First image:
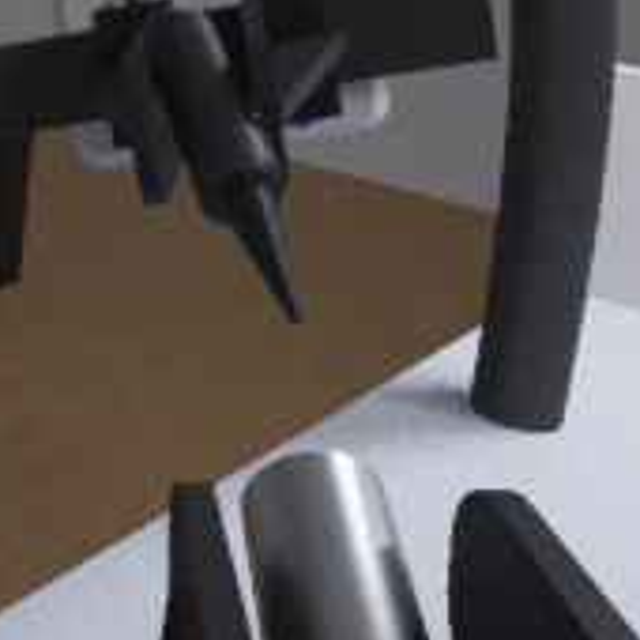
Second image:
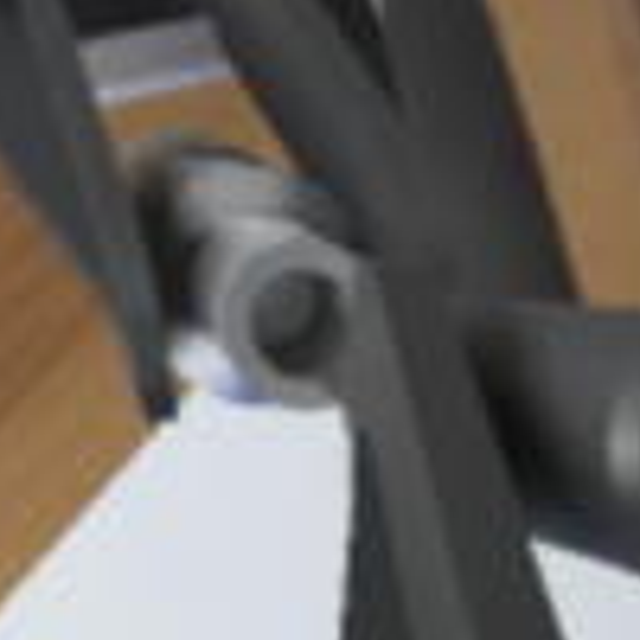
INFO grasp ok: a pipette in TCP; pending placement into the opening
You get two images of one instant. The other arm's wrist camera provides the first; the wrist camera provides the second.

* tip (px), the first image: x=295, y=319
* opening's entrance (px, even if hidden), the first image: x=312, y=504
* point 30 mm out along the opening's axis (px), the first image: x=270, y=313
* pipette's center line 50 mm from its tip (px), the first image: x=201, y=93
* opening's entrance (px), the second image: x=304, y=325
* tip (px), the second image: x=325, y=378
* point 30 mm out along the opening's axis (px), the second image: x=368, y=381
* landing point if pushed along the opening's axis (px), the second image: x=271, y=326
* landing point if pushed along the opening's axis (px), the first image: x=341, y=501
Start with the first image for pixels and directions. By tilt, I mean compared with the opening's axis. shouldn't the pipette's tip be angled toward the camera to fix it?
yes
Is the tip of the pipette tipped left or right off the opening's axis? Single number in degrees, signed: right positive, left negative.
6
